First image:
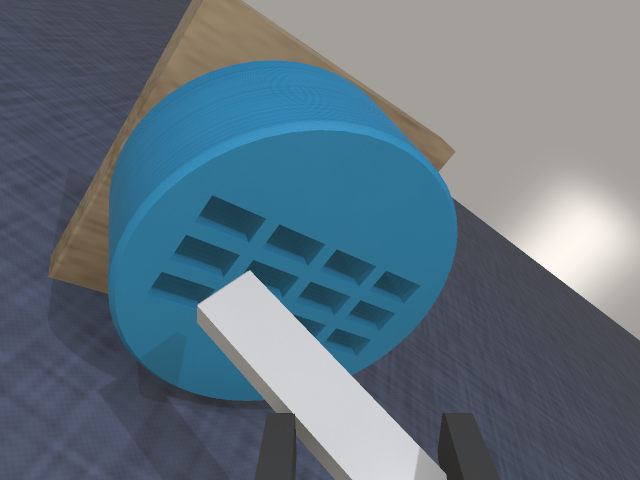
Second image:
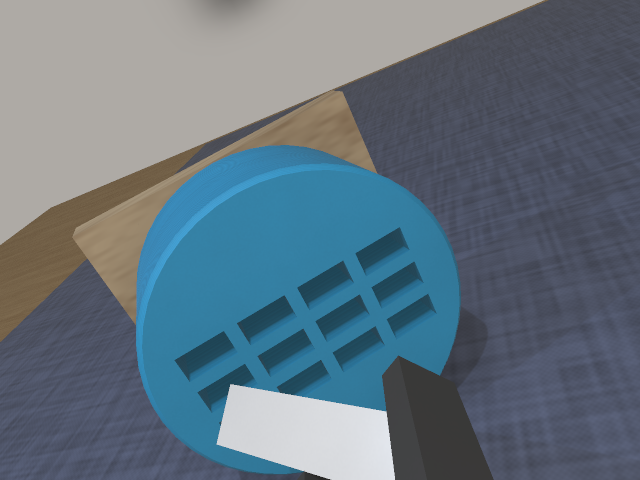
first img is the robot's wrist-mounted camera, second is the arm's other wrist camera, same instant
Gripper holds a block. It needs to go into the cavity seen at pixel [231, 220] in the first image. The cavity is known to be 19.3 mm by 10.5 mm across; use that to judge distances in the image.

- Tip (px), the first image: (222, 295)
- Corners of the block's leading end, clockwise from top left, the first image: (197, 304), (247, 271), (245, 286), (197, 319)
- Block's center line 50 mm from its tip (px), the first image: (346, 429)
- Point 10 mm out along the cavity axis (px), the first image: (236, 239)
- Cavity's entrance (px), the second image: (206, 356)
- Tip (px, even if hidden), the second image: (234, 415)
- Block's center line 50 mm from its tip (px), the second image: (354, 444)
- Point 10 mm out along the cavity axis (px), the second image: (210, 371)
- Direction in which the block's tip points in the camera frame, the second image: [-0.73, 0.07, 0.68]
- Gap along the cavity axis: 0.0213 m
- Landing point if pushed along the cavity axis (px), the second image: (224, 380)
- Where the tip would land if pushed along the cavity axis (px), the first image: (212, 249)
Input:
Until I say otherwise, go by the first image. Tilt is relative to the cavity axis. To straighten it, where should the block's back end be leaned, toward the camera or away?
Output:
It should be leaned toward the camera.
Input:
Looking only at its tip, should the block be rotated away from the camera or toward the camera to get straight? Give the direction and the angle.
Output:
Away from the camera, 24°
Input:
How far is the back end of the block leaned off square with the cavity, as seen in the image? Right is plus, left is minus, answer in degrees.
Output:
26°
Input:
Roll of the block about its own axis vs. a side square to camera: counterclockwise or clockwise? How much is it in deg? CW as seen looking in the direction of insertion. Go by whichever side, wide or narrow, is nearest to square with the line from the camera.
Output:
Clockwise, 22°
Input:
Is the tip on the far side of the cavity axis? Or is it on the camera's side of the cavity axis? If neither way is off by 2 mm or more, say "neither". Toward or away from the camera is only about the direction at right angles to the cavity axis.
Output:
Far side
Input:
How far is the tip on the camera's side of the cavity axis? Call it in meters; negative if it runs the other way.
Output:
-0.0092
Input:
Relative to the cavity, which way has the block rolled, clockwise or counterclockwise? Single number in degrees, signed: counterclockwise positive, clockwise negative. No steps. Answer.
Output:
+35
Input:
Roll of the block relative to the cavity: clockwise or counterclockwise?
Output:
Counterclockwise
